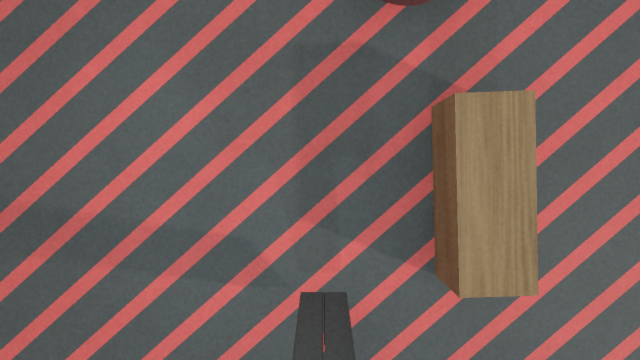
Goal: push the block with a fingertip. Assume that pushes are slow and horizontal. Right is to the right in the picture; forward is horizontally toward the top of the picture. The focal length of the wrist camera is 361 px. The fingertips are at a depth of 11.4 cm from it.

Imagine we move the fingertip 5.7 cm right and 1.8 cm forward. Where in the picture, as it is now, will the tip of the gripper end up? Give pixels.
(506, 250)

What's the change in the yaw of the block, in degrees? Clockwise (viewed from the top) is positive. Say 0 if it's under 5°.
-39
